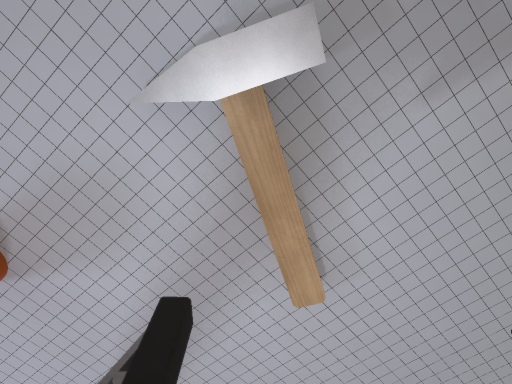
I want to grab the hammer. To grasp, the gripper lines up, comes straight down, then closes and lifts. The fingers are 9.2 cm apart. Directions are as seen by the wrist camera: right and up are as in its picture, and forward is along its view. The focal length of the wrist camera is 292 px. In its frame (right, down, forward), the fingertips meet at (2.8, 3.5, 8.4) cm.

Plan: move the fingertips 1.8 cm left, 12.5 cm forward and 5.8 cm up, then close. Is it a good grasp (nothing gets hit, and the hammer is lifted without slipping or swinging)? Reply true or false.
false

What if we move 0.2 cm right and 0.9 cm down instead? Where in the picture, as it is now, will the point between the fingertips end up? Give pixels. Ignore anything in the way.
(358, 345)

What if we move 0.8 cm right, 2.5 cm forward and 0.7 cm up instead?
(352, 267)

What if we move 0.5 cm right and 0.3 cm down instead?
(369, 324)

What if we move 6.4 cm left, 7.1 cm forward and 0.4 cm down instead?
(187, 267)
